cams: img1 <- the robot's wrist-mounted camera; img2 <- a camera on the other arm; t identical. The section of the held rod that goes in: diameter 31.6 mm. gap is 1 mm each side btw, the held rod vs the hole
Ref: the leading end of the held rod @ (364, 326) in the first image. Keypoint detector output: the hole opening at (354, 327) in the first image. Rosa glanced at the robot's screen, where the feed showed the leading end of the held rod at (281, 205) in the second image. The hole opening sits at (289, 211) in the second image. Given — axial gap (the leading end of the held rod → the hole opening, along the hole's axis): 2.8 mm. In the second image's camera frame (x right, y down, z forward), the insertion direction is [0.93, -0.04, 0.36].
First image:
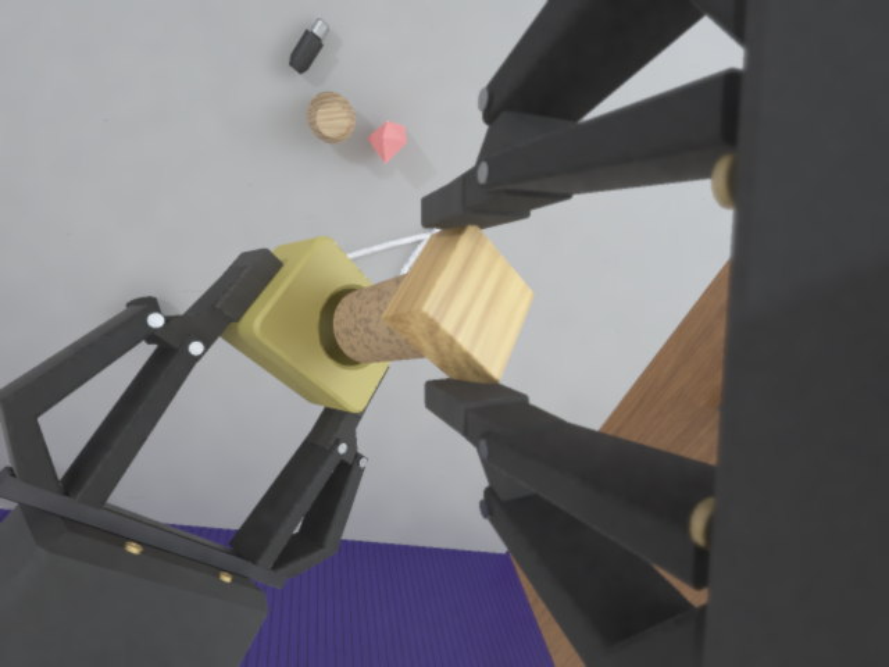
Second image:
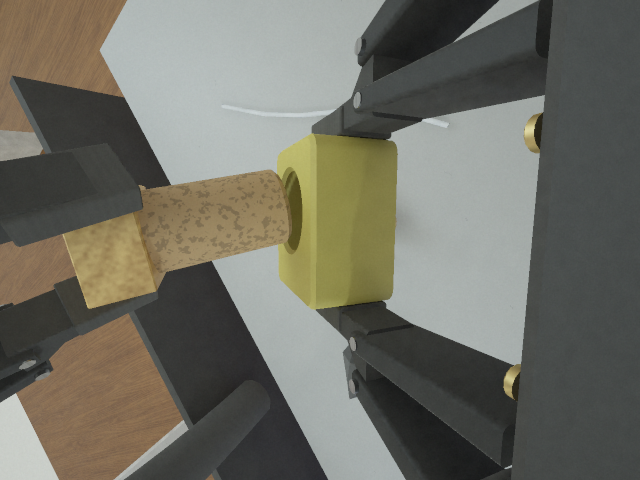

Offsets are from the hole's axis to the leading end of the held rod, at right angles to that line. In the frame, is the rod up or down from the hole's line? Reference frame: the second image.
It's up from the line in the frame.
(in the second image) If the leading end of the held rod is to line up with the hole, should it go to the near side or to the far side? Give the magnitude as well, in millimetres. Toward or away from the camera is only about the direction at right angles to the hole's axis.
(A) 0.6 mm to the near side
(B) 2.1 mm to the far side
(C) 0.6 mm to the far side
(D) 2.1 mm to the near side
D
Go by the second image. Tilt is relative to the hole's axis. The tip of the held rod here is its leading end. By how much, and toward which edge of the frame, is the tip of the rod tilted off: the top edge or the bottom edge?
11.1° toward the top edge
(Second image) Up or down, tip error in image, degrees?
Up 11.1°
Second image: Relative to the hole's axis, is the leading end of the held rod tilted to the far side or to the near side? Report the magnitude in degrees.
near side, 0.7°
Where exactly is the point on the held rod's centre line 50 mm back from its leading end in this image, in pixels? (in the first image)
(440, 310)
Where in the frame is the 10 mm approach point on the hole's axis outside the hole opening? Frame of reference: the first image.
(370, 327)
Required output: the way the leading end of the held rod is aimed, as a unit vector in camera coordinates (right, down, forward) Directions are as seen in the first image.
[-0.66, 0.10, 0.75]
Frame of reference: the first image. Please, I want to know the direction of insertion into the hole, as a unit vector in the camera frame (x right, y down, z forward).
[-0.77, -0.02, 0.64]
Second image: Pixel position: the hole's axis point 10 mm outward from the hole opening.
(265, 211)
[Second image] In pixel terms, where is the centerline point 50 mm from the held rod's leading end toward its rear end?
(154, 231)
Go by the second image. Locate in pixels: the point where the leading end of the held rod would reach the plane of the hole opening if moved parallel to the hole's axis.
(287, 205)
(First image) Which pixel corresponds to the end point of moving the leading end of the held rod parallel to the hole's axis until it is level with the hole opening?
(360, 326)
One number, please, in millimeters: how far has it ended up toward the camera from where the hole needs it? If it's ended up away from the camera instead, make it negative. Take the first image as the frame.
-3.2 mm
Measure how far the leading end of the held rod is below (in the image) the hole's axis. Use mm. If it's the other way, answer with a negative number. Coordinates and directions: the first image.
-0.3
